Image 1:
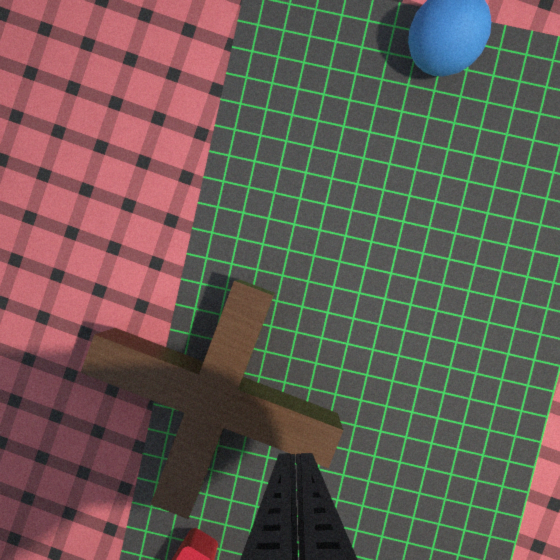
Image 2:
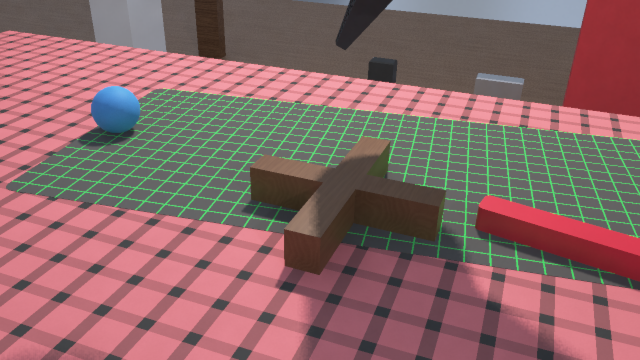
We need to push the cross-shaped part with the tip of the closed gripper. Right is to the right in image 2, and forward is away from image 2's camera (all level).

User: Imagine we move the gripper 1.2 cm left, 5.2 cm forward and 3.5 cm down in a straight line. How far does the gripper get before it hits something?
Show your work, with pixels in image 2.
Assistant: Path of the gripper's tip: (340, 45) to (319, 74)
Height above the table: 9.6 cm to 6.0 cm
Nothing is in the way.
Answer: All the way
